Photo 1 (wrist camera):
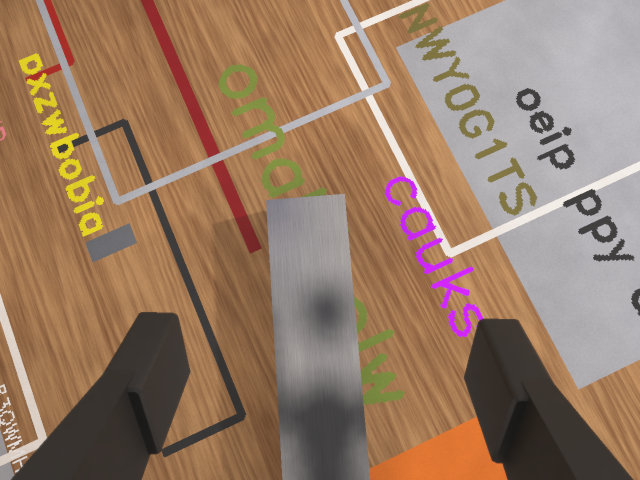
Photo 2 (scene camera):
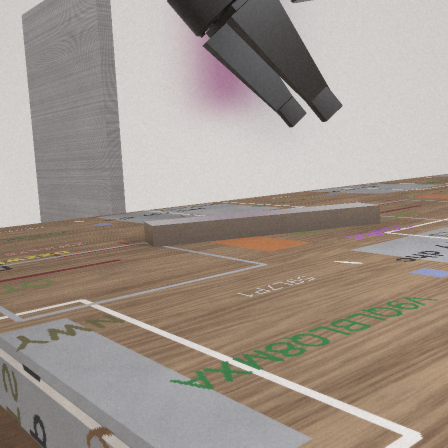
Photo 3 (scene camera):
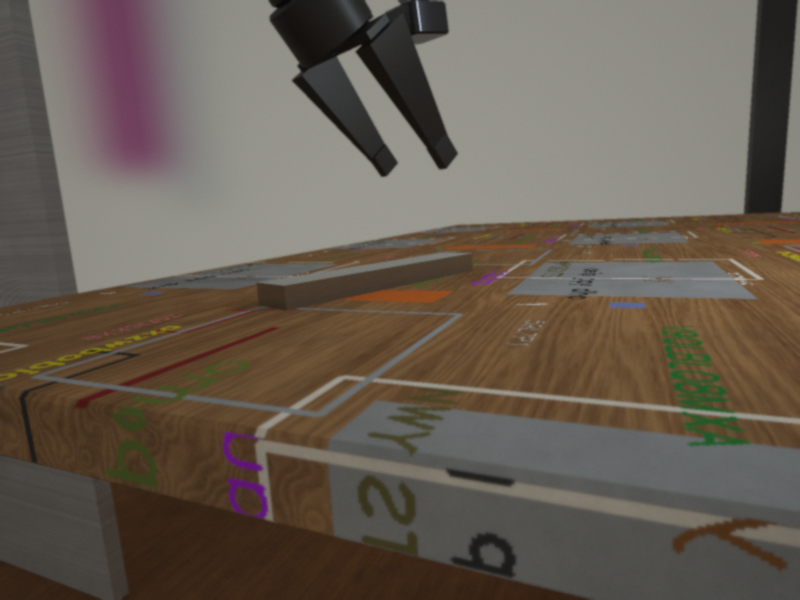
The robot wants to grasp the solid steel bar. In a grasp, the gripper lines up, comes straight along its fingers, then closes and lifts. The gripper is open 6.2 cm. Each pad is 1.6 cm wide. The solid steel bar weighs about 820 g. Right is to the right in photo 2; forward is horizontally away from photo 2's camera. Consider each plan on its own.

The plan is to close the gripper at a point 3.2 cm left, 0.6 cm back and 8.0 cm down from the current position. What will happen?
It's held firmly, and lifts cleanly.

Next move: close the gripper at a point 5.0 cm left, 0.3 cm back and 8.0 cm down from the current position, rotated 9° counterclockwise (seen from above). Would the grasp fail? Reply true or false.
false

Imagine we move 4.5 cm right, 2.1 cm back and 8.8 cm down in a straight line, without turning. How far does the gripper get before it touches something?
About 8.2 cm

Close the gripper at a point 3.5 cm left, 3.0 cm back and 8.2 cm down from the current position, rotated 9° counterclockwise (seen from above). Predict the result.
A finger hits the solid steel bar on the way in.

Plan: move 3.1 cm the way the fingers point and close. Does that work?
No

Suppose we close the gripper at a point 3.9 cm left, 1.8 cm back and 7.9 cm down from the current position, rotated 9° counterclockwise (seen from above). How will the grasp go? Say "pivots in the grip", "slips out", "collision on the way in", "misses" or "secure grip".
secure grip
